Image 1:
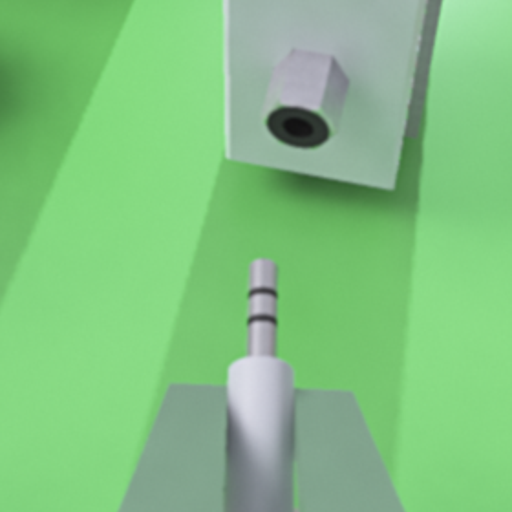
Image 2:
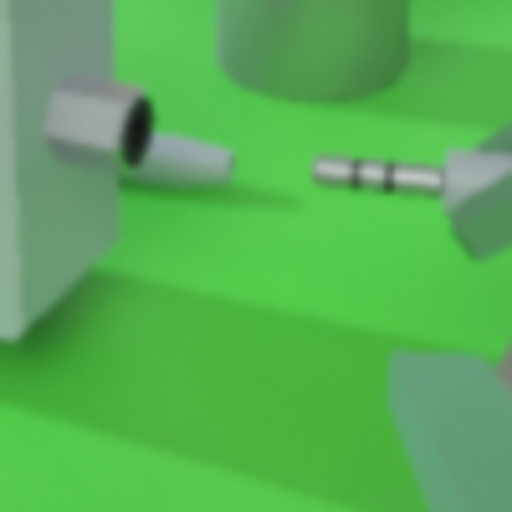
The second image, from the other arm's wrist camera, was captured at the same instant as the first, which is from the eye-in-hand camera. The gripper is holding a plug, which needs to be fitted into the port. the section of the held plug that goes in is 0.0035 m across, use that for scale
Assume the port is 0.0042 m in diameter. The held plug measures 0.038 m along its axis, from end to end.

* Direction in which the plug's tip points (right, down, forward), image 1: [0.03, -0.75, 0.67]
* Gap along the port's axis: 21.0 mm

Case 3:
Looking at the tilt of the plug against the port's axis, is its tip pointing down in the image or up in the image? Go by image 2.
Down

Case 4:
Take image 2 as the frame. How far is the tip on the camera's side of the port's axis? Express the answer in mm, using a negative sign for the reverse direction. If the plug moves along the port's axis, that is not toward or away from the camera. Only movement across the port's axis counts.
-0.1
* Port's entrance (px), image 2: (137, 132)
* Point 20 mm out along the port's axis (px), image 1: (264, 256)
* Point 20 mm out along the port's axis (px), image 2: (304, 168)
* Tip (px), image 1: (263, 263)
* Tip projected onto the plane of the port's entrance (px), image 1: (298, 127)
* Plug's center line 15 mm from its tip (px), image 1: (261, 380)
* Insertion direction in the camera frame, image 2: [-0.87, -0.13, 0.48]

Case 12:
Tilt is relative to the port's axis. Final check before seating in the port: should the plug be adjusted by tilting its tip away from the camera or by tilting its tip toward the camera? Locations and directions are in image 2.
It should be adjusted by tilting its tip 9° away from the camera.
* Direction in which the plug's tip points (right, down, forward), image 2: [-0.95, -0.05, 0.32]
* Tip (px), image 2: (313, 170)
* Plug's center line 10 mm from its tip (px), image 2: (408, 179)
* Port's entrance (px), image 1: (298, 127)
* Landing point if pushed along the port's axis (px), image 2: (138, 132)
